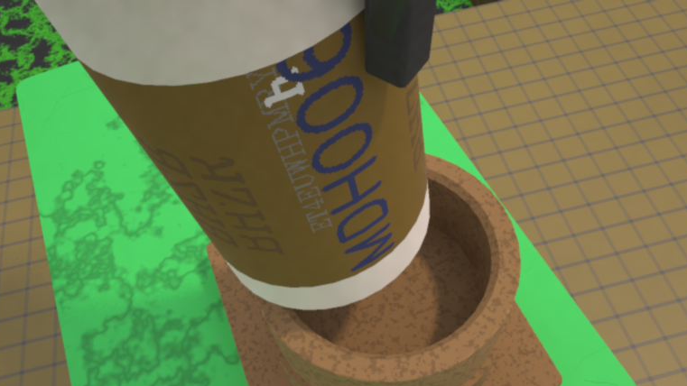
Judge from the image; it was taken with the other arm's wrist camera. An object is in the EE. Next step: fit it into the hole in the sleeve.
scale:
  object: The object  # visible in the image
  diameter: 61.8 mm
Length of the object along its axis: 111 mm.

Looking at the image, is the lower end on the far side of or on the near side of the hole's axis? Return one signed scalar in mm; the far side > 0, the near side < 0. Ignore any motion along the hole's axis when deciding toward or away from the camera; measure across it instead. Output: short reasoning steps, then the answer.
Lower end at [325, 218], hole at [383, 250]
Gap along the axis ≈ 7.4 mm
Pushed straight in, it lands at [327, 231]
Its miss has a component of 25.1 px to the far side
Scale that way ≈ 2.79 px/mm
Offset = 25.1 / 2.79 = 9.0 mm
So: 9.0
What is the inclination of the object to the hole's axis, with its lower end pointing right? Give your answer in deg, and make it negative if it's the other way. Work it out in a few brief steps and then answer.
Lower end at [325, 218]
50 mm back along its center line: [276, 89]
If it were straight, that would be at [300, 90]
The difference has a component of 24.1 px left
At about 4.56 px/mm, that's 24.1 / 4.56 = 5.3 mm
Its top leans asin(5.3 / 50) = 6° that way, so its lower end points right
So: 6
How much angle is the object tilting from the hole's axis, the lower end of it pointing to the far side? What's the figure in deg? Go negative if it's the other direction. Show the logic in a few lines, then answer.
If it were straight, the object would be seen about 35° from end-on
It's seen about 37° from end-on
Its top leans 37 - 35 = 2° to the far side, so its lower end points to the near side
So: -2
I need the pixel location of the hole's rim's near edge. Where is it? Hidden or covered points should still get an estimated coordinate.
[398, 351]
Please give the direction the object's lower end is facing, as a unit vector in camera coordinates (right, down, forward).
[0.17, 0.50, 0.85]
